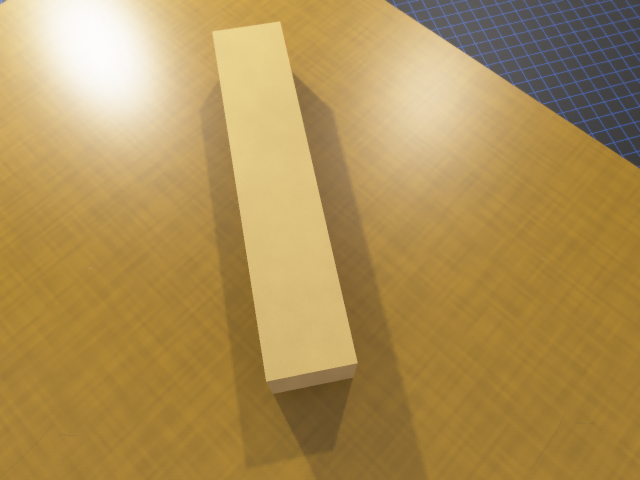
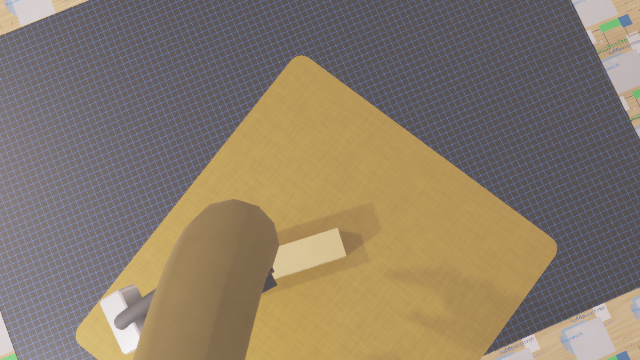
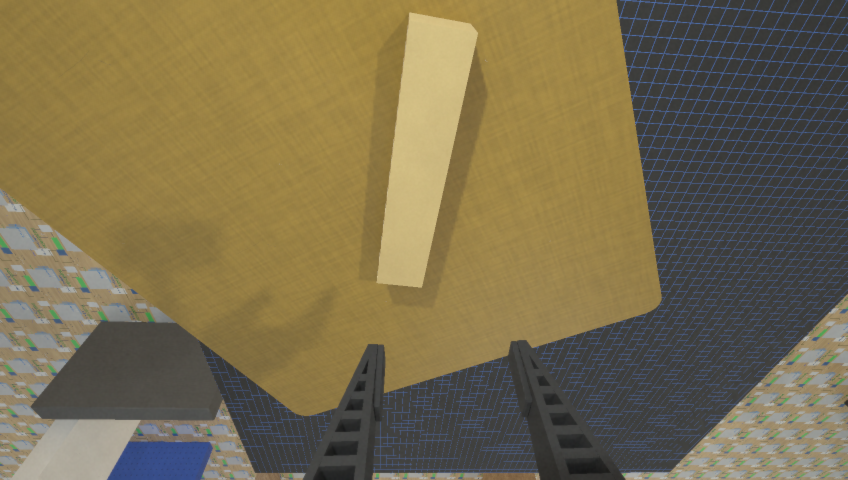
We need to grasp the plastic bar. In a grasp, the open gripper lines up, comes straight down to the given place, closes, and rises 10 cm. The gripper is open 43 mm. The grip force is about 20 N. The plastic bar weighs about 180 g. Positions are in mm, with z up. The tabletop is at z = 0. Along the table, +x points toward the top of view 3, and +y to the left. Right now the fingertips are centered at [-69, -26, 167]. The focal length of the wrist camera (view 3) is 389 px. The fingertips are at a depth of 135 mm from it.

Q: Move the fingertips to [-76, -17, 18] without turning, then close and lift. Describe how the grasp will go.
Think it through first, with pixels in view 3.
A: Open fingertips: [384, 172] and [448, 171]
Their height above the table: 18 mm
Way in: clear.
The fingers overlap it by 13 mm from their tips.
Width at the pads: 36 mm
Once gripped, the pads press on it about 10° from head-on.
Weight: about 180 g
Center of mass: [416, 172], 2 mm horizontally from the middle of where it's gripped
The pads can hold that.
Answer: It's held firmly, and lifts cleanly.
